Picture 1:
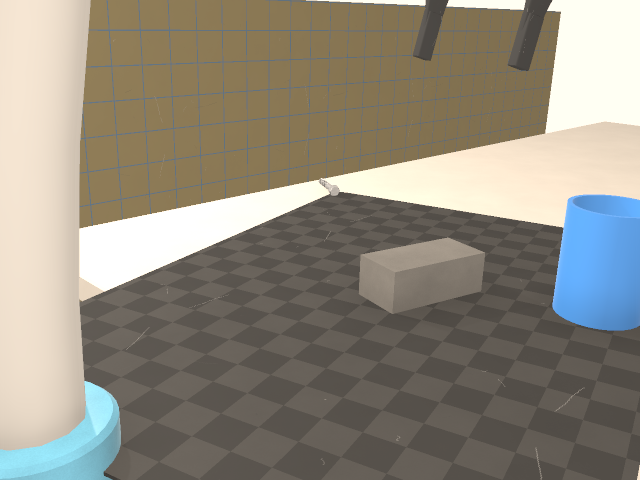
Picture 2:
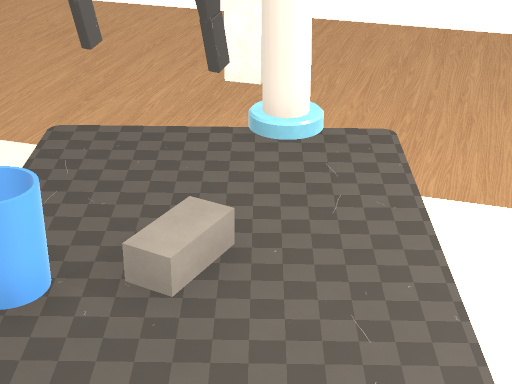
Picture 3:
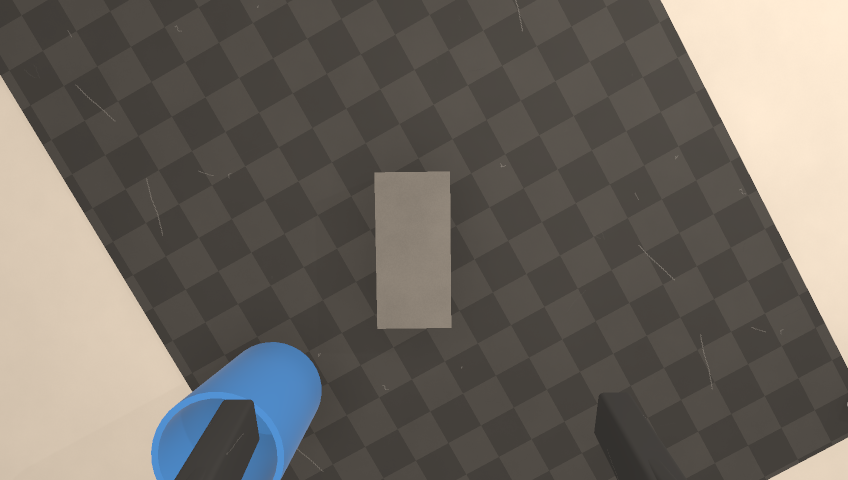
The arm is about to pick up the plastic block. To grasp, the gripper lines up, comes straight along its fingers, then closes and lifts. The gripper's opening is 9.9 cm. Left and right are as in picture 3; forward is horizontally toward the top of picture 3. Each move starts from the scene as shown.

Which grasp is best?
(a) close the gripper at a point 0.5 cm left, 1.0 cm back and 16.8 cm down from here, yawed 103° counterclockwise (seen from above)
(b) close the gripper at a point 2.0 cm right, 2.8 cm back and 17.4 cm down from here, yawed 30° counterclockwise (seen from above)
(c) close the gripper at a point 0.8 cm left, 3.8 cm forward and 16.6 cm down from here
(c)
